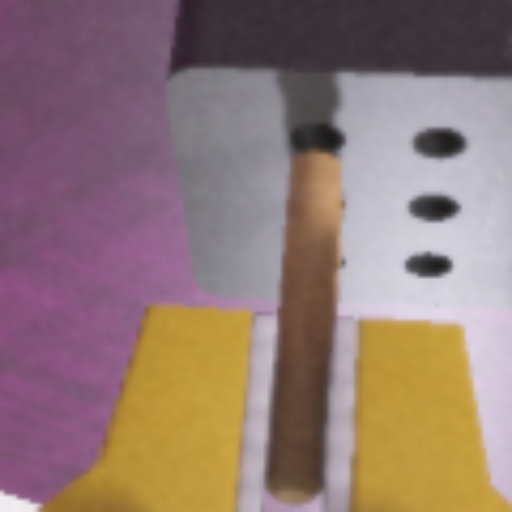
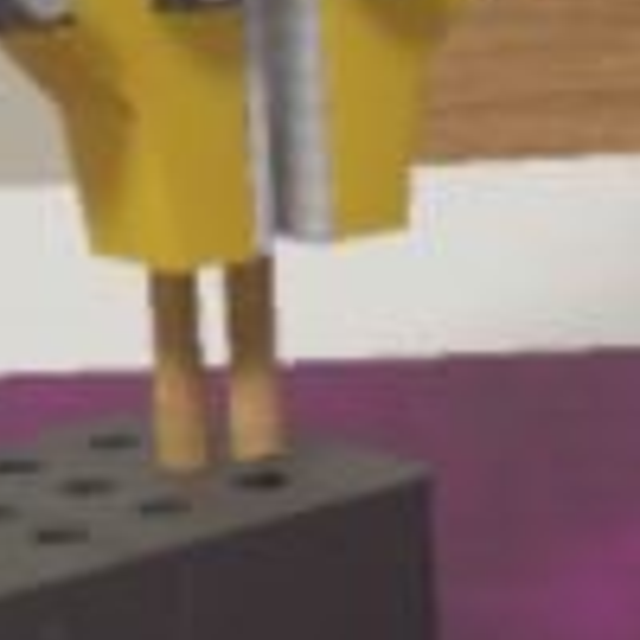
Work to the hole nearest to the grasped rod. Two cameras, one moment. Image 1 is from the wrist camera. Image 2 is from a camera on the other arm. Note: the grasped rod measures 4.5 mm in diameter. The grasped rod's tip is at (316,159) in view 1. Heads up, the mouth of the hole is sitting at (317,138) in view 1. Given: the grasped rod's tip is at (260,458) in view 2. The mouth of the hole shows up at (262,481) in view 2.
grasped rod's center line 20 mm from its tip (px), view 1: (301,372)
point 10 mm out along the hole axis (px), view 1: (310,238)
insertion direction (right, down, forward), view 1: [0.03, -0.79, 0.61]
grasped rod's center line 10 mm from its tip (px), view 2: (252,343)
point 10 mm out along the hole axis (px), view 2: (255,367)
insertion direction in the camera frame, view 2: [0.04, 0.93, 0.35]
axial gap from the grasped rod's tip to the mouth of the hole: 2 mm
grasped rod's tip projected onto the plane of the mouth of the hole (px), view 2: (261,481)
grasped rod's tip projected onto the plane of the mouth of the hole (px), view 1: (317,139)

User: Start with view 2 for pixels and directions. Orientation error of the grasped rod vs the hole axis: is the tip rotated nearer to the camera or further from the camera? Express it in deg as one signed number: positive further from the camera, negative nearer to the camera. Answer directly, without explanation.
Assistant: -0.2

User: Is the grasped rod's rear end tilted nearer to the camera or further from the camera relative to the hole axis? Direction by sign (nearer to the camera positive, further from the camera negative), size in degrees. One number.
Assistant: -0.2

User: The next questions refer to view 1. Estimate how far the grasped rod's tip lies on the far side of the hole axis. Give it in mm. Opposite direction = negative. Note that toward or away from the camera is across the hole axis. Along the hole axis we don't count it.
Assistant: 0

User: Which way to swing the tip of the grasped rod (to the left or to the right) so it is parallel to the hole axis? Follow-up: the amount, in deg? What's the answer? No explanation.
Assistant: 0.0°
